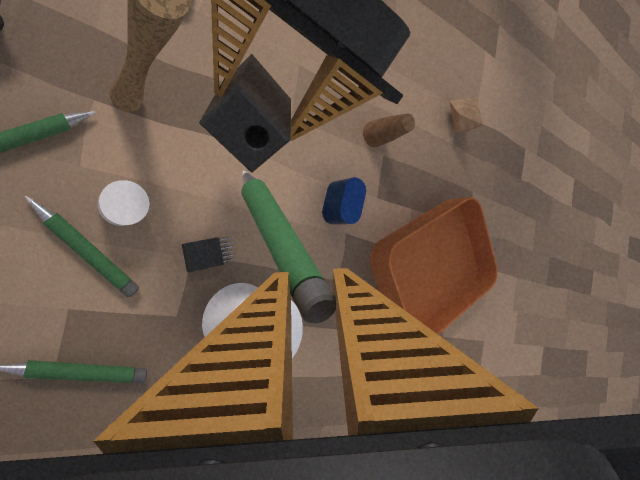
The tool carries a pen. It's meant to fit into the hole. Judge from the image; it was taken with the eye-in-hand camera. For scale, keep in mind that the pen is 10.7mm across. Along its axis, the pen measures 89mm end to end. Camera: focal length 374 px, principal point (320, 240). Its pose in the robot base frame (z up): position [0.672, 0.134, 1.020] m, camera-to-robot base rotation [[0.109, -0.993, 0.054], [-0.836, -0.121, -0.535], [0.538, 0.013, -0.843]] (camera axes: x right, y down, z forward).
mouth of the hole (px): (256, 137)
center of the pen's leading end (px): (243, 171)
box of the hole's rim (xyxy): [244, 126, 268, 148]
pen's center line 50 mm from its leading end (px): (277, 233)
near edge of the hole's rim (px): (259, 127)
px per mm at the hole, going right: 2.0
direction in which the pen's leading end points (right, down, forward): [-0.39, -0.56, 0.73]
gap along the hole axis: 33.9 mm
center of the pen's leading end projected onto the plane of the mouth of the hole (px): (250, 142)
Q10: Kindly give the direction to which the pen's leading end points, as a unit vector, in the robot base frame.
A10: [0.56, 0.00, -0.83]
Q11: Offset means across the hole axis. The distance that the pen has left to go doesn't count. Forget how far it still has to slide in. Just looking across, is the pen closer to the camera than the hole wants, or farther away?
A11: farther away
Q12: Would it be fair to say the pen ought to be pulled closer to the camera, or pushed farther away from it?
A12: pulled
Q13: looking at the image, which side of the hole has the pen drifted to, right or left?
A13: left
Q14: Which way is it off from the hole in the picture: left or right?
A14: Left
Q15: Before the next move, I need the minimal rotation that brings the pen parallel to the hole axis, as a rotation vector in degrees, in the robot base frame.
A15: [-15, -7, -10]
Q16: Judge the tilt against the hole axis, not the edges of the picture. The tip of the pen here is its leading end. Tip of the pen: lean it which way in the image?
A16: Right
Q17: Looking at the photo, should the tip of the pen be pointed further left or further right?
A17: It should be pointed further right.
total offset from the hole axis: 4.0 mm
